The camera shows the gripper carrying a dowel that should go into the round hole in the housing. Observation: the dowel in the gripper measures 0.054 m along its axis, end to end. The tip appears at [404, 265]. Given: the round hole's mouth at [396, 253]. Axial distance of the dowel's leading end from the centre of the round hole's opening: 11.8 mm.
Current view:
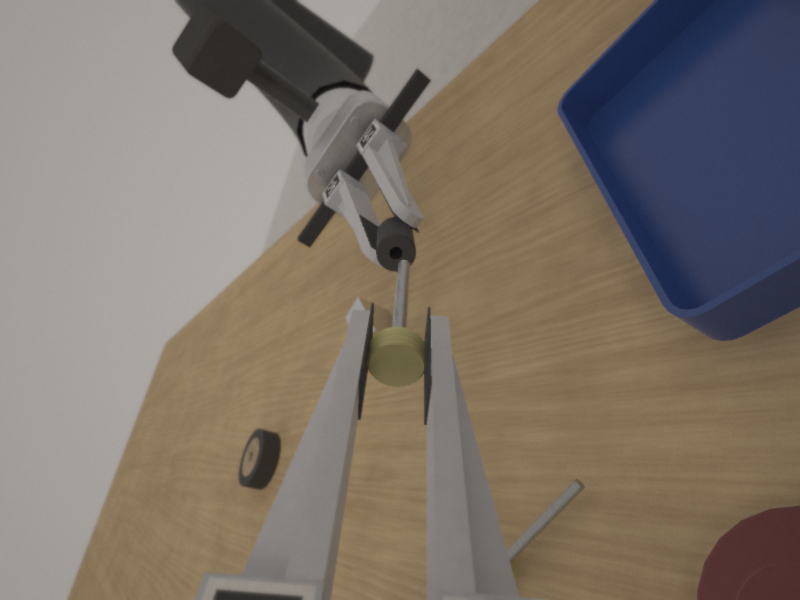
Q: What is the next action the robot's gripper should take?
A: Tilt the dowel's tail end 4° to the right and 7° toward the viewer, pivoting on its tip. Move the dowel 2.5 mm to the left. Then push it straight in.
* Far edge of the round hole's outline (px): [396, 259]
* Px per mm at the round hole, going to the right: 2.7
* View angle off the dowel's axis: 28°
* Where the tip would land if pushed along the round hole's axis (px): [402, 253]
